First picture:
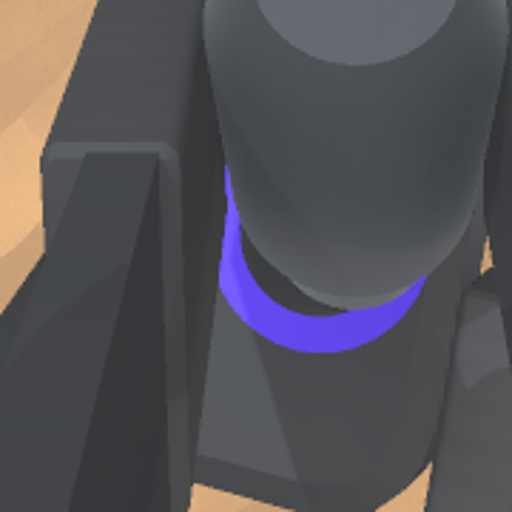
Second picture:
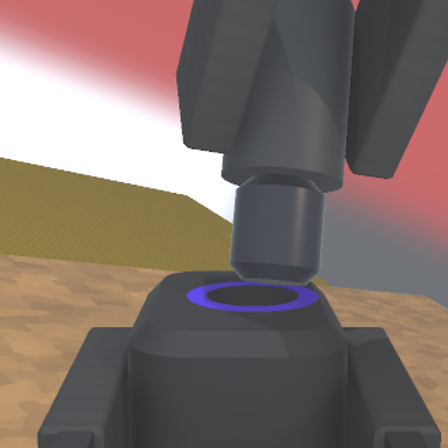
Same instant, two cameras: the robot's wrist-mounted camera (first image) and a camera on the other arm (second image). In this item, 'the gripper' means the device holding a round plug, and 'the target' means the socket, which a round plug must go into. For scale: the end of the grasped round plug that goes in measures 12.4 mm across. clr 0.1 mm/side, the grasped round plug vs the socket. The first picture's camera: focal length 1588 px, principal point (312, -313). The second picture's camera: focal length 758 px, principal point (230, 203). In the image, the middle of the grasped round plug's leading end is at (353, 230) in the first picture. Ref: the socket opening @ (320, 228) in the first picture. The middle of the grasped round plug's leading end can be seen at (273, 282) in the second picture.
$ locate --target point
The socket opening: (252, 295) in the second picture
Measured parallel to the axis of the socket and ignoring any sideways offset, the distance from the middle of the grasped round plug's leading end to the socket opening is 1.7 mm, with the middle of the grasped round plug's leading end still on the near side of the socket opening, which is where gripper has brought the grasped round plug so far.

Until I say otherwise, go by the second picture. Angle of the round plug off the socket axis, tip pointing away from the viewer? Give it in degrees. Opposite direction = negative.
-17

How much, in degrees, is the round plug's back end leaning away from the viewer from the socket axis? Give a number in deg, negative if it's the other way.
+17

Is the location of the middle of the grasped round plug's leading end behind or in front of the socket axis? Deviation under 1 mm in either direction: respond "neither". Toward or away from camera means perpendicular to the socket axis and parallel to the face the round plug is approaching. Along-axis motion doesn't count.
neither

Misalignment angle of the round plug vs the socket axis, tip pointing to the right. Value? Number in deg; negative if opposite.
-5

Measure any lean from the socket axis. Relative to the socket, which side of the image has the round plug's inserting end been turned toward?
Left
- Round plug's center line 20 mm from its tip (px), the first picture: (354, 138)
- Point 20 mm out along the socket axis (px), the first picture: (267, 219)
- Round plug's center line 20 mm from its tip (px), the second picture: (285, 139)
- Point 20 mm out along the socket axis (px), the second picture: (252, 146)
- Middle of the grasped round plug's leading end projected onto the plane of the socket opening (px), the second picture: (273, 294)
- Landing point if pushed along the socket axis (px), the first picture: (356, 230)

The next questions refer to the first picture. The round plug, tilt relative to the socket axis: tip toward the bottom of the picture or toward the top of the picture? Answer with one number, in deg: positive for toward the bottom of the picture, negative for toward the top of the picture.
+15

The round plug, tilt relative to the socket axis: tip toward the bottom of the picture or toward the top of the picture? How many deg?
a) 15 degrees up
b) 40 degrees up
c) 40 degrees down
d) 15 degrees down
d
